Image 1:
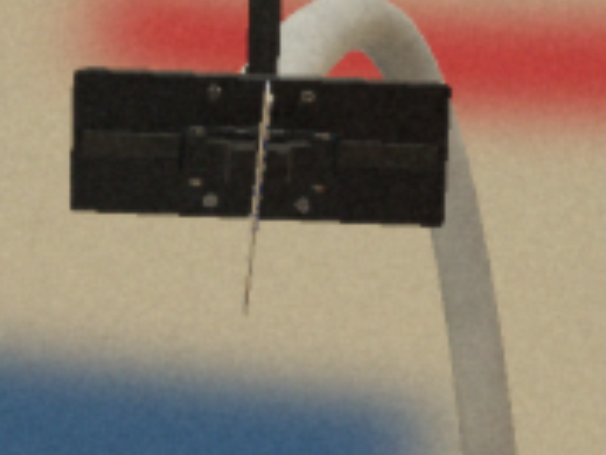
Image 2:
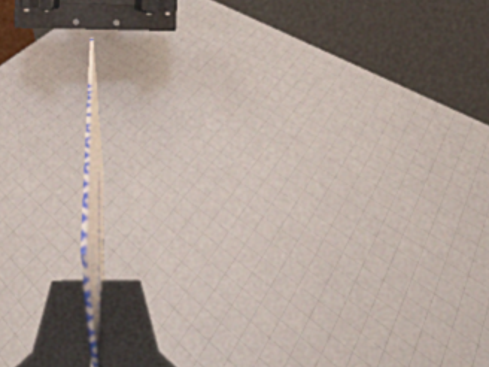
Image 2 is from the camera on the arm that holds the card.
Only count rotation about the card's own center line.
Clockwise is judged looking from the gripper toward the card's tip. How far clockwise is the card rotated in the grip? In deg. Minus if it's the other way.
-4
